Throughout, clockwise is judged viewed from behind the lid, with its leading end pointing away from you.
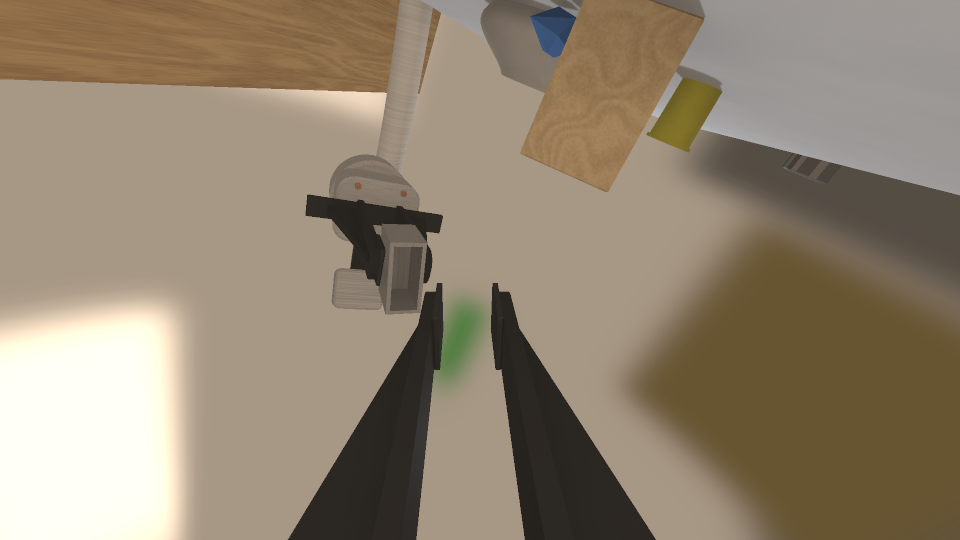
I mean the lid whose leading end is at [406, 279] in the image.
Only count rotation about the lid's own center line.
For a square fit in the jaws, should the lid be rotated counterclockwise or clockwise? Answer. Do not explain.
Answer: Counterclockwise

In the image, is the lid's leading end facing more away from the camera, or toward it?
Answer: Toward

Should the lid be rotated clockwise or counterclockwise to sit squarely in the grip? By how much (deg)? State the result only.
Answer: Counterclockwise, 6°
